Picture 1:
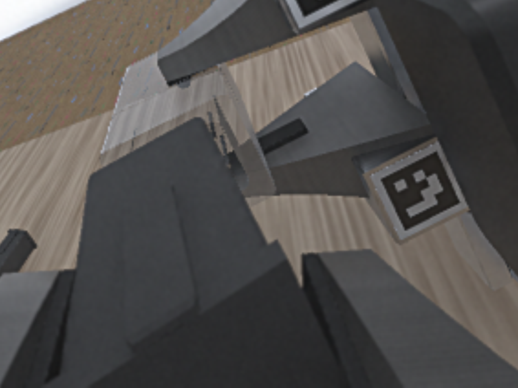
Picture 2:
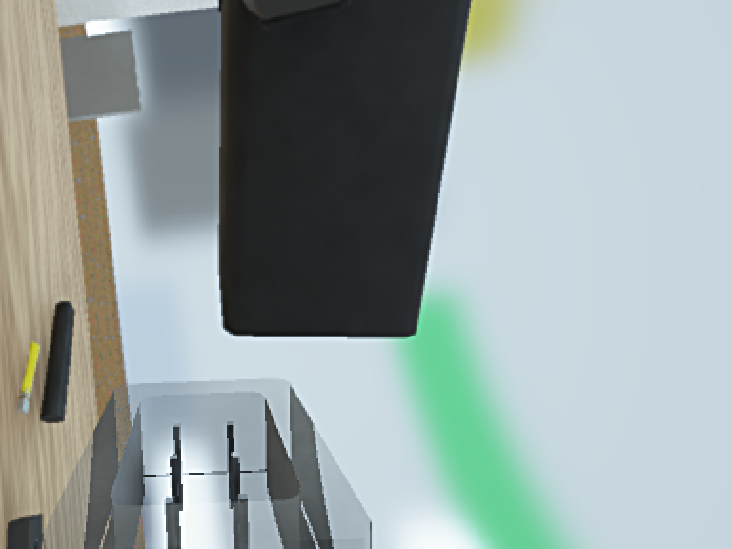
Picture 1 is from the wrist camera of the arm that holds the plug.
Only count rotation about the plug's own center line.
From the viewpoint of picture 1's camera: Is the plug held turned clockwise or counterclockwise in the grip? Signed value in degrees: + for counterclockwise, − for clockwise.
22
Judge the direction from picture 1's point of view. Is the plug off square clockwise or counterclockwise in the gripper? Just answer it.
Counterclockwise
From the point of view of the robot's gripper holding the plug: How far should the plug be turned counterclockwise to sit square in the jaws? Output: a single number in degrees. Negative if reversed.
-22
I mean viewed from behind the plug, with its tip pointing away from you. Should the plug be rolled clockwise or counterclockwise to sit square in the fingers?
Clockwise
